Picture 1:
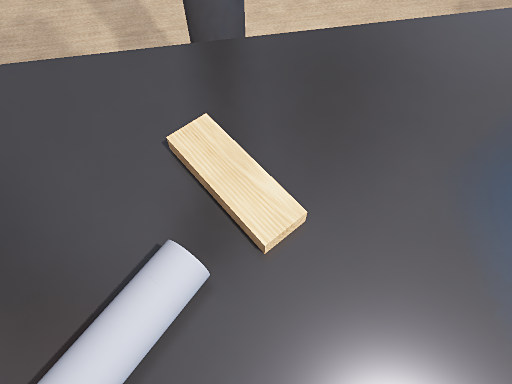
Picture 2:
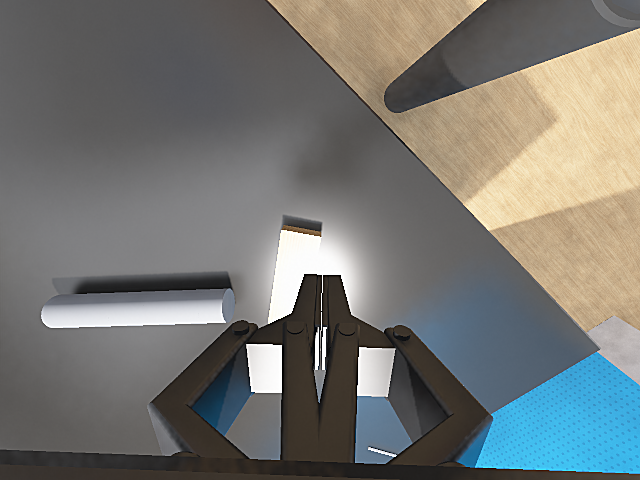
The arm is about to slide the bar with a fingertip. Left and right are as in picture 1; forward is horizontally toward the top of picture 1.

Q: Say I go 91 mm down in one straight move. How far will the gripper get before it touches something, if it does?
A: All the way
